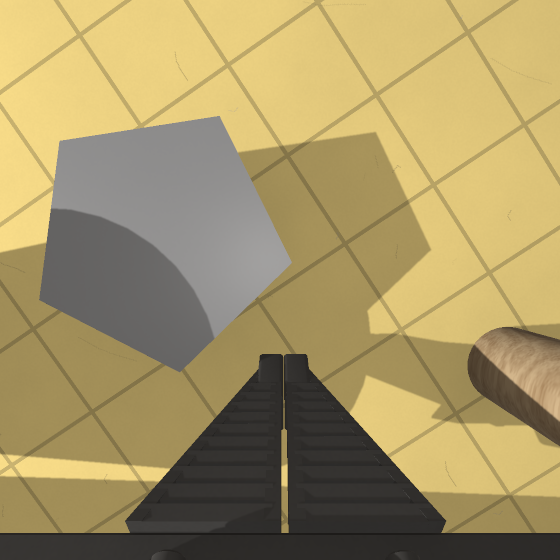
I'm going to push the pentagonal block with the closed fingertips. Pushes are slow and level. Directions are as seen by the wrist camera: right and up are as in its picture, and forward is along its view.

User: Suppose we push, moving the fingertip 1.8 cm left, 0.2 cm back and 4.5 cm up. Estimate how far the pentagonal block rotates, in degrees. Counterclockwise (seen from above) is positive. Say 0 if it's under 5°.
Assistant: 25
